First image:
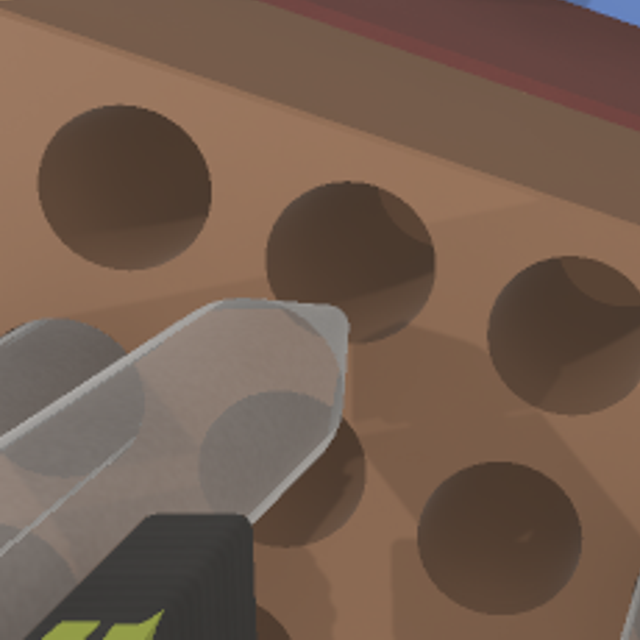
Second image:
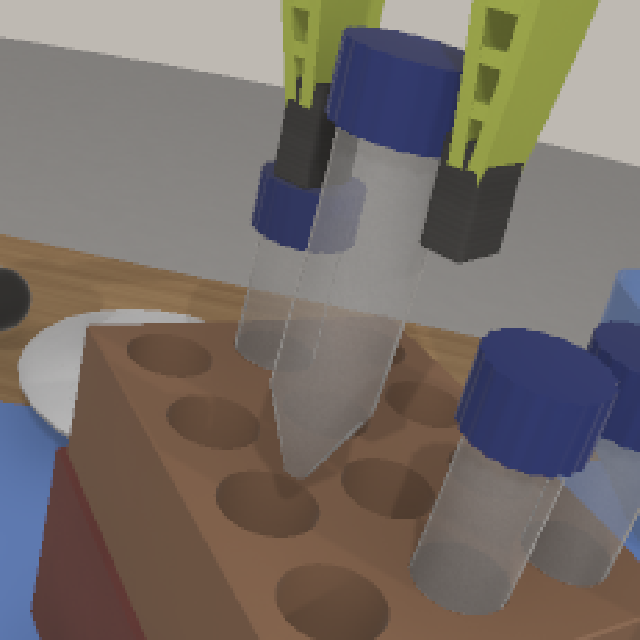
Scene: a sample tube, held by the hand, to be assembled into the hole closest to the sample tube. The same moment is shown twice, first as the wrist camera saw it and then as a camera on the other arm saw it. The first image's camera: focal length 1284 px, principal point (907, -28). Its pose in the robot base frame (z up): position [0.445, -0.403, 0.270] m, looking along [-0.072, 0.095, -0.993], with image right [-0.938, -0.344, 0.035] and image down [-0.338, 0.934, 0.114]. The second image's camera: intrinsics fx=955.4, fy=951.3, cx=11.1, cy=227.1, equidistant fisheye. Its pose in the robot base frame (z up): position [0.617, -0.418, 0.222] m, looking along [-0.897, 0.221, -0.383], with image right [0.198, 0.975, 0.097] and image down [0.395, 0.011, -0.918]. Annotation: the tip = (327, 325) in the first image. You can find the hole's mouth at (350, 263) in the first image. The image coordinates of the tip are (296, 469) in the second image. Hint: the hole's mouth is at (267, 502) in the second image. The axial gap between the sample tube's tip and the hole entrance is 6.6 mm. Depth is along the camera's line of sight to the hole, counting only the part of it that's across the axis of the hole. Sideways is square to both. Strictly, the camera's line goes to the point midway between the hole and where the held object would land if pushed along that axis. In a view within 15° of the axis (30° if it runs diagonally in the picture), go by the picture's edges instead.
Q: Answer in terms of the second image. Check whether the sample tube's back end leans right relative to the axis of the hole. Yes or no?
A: Yes
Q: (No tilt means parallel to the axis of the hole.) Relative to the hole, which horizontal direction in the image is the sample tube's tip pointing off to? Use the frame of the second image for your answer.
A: Left
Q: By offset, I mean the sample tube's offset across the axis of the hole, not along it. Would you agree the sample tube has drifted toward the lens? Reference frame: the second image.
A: No
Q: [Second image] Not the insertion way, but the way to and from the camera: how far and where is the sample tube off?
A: 4.4 mm too far from the camera
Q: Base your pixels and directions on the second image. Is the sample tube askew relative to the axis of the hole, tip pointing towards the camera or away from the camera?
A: Away
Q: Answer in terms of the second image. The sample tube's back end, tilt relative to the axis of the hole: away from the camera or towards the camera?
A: Towards
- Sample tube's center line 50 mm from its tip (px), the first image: (58, 546)
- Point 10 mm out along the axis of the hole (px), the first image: (318, 291)
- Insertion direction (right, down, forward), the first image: [-0.03, -0.11, 0.99]
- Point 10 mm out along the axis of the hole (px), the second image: (279, 463)
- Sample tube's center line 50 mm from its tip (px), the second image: (368, 246)
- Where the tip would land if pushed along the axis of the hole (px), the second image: (288, 495)
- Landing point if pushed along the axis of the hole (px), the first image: (348, 305)
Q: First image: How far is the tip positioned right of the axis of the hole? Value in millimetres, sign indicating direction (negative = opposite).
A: -0.5
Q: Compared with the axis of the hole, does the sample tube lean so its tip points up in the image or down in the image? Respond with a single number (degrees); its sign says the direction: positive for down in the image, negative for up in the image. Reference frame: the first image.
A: 1
